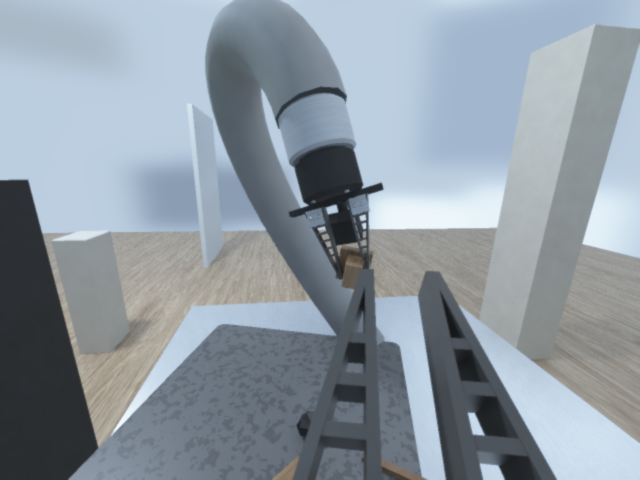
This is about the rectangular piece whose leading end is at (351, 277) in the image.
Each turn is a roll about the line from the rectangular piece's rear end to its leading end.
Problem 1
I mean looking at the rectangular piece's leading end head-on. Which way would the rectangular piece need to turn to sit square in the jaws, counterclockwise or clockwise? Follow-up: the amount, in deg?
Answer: counterclockwise, 27°
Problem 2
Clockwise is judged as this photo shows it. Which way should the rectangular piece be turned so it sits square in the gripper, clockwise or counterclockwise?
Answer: counterclockwise
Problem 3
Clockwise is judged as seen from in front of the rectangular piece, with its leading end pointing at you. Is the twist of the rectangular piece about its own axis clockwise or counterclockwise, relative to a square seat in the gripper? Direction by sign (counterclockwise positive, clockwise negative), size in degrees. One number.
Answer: -27
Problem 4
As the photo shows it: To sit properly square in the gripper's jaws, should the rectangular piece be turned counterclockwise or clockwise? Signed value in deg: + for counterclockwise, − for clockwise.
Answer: +27
